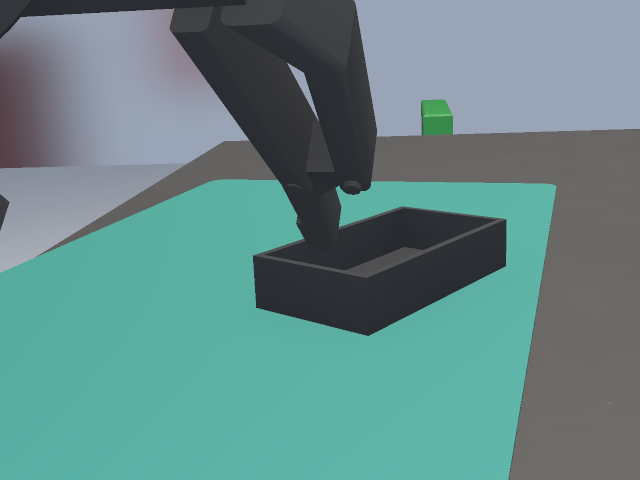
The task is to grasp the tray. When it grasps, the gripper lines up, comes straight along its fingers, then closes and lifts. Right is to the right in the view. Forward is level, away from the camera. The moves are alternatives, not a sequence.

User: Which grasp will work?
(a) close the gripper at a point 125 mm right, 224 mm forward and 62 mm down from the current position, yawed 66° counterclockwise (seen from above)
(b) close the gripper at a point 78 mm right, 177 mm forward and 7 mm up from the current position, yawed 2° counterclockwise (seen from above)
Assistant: (a)

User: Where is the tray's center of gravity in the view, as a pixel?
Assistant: (388, 268)

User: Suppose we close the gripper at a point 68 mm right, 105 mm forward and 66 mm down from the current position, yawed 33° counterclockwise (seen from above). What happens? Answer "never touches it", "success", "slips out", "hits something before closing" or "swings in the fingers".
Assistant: slips out

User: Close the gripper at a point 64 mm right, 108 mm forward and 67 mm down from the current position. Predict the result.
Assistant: It slips out as the fingers close.

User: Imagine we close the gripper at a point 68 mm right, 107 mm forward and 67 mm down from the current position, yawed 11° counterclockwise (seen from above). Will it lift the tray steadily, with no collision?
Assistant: No.

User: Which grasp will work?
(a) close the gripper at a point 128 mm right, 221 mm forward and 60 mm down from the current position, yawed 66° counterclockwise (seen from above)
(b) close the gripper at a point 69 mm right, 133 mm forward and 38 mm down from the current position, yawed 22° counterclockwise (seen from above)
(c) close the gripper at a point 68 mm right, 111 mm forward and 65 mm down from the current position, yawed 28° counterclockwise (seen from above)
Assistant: (a)

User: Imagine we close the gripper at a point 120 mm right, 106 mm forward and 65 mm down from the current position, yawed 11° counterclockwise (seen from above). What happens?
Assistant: A finger hits the tray on the way in.

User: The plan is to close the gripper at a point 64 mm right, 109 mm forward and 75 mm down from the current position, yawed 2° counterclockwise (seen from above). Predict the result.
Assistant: A finger hits the table on the way in.
